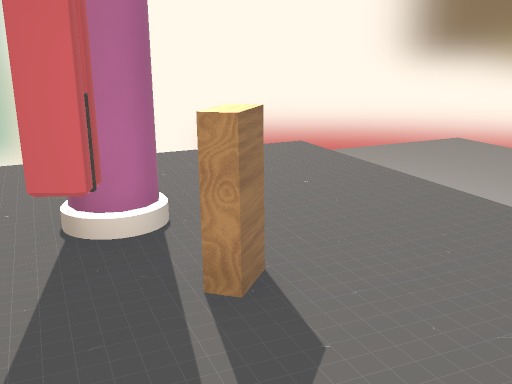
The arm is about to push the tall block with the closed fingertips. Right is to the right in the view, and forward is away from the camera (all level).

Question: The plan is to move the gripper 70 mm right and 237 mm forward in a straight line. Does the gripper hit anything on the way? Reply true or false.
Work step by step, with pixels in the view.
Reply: Path of the gripper's tip: (66, 191) to (281, 103)
Height above the table: 106 mm to 106 mm
After 149 mm, a finger hits the tall block at (238, 117).
Answer: true
